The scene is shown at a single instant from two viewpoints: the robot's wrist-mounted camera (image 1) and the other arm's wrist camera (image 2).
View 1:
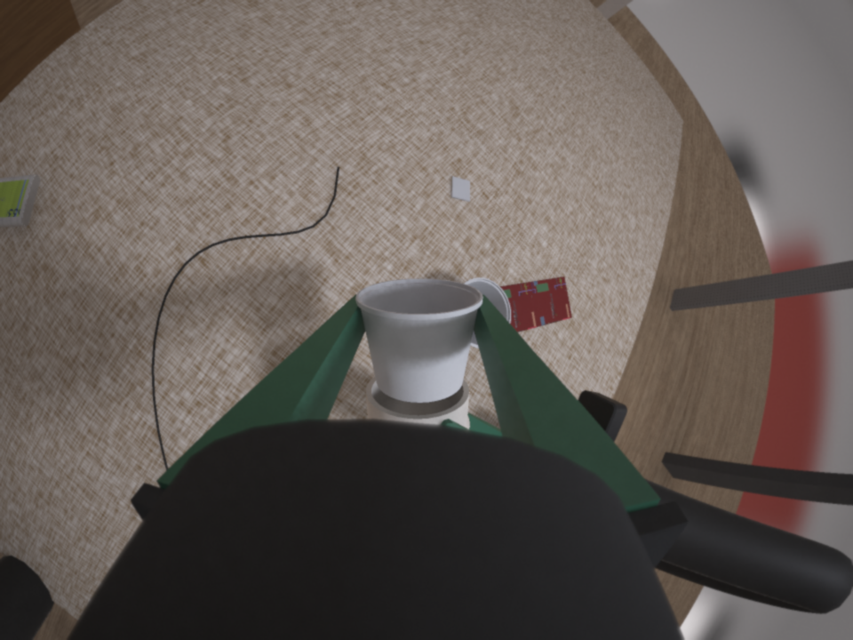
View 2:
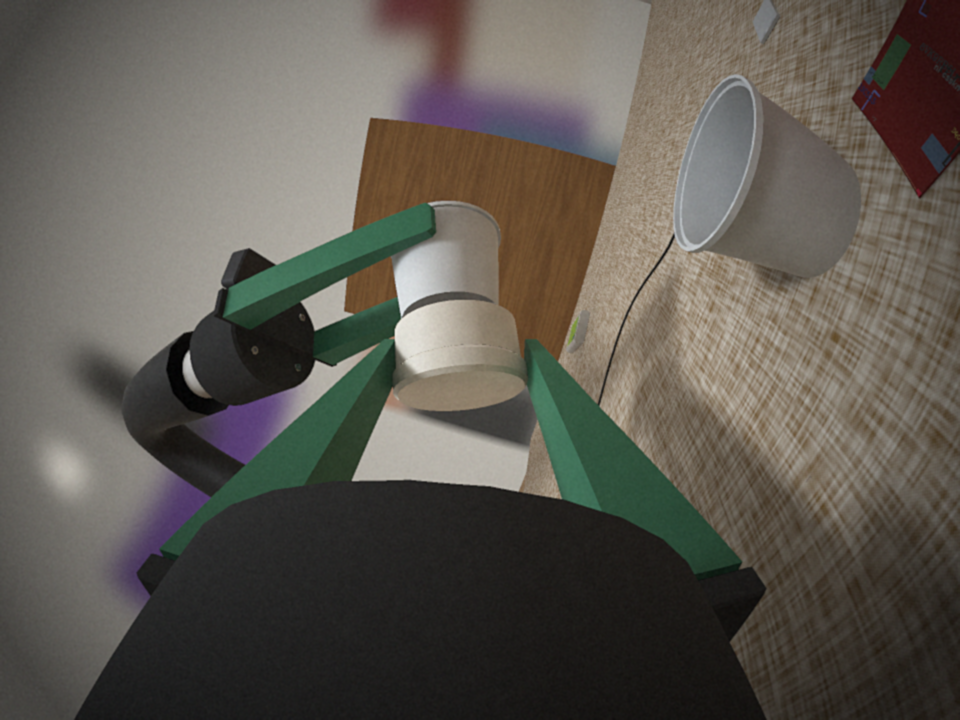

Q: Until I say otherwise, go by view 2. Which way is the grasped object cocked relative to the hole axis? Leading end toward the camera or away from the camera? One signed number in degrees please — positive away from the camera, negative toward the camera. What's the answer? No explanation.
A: 0
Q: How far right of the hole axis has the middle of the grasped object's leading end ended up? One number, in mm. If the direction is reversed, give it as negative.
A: -1.5
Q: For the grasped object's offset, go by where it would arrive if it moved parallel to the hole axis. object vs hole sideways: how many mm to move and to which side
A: 1.5 mm, right
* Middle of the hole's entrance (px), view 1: (417, 388)
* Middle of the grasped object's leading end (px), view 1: (419, 378)
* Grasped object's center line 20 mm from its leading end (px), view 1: (419, 340)
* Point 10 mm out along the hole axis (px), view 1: (417, 370)
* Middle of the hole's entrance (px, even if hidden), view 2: (455, 330)
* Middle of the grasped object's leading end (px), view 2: (450, 317)
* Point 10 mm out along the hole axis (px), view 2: (453, 310)
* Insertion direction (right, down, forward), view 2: [0.10, 0.91, -0.39]
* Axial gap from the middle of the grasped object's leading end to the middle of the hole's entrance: 6.4 mm
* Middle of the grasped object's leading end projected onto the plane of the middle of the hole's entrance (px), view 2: (451, 330)
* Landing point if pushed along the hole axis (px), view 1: (419, 389)
